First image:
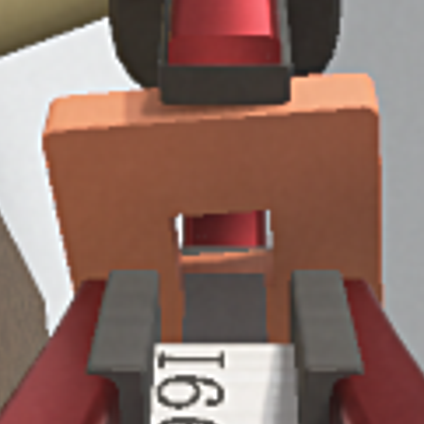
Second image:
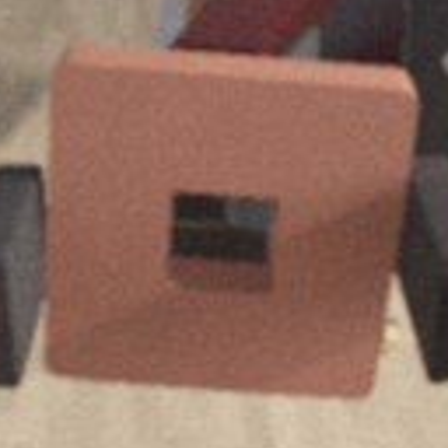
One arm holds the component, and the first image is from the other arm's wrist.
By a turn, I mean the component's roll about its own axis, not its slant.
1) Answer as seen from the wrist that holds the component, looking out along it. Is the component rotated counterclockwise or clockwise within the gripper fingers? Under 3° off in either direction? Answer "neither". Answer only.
clockwise
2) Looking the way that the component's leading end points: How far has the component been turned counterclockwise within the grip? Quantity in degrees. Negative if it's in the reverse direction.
-5
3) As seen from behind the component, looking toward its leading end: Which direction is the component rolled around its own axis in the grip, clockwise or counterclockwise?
clockwise
